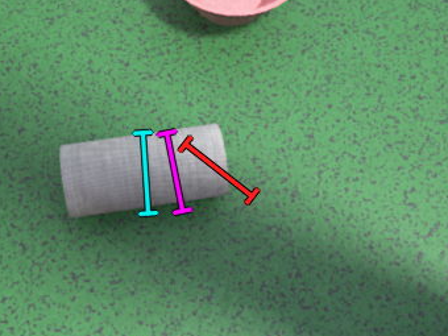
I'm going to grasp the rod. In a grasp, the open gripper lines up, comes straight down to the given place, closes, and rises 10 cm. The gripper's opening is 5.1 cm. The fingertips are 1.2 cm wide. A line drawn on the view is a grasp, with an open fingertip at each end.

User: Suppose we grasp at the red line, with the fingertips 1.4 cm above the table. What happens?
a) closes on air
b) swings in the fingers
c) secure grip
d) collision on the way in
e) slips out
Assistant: d
